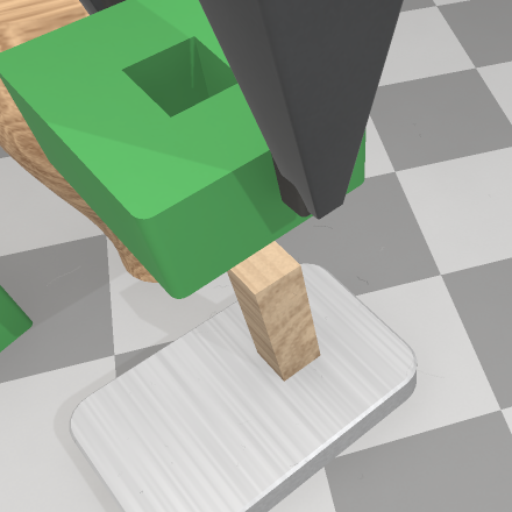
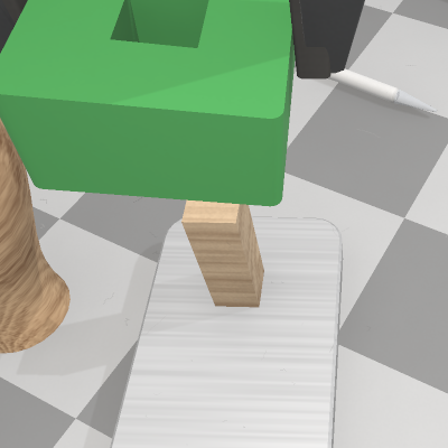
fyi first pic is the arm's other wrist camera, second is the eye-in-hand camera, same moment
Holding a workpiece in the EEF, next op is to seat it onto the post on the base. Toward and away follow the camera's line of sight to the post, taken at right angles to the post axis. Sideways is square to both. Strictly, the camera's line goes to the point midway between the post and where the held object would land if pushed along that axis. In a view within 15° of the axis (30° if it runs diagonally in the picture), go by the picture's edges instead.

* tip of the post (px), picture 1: [262, 263]
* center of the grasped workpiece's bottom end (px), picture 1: [209, 168]
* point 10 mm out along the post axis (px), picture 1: [252, 233]
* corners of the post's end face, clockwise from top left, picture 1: [223, 262], [268, 235], [300, 265], [254, 294]
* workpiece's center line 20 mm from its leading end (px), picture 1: [183, 76]
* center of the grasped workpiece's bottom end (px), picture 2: [178, 114]
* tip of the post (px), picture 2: [213, 201]
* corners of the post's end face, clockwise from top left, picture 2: [191, 181], [243, 182], [235, 223], [181, 221]
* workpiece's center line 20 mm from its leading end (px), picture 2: [162, 19]
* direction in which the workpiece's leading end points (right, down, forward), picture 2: [-0.12, 0.54, 0.83]
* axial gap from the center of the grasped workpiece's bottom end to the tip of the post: 31.0 mm
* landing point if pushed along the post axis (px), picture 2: [212, 217]
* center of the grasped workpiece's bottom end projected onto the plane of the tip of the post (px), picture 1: [246, 276]
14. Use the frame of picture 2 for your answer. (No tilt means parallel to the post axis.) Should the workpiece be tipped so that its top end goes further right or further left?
left
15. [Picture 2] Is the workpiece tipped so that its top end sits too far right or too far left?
right
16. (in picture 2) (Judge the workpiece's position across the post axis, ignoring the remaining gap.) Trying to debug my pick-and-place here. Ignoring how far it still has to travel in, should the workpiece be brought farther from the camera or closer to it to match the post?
Farther
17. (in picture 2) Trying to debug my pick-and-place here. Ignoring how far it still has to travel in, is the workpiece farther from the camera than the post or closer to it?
Closer
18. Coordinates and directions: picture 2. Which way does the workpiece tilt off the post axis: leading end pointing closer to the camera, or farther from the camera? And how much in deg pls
farther, 3°
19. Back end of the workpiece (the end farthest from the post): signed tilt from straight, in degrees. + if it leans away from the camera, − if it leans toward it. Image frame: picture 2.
-3°
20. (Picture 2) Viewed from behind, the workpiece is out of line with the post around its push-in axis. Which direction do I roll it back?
Clockwise
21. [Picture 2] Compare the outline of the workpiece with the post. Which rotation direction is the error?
Counterclockwise
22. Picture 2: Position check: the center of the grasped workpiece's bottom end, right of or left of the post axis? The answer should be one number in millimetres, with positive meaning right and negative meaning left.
-1.3
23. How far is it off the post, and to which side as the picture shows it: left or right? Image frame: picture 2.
1.3 mm to the left
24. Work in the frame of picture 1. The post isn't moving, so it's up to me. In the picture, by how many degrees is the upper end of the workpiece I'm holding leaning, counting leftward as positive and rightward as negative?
-3°
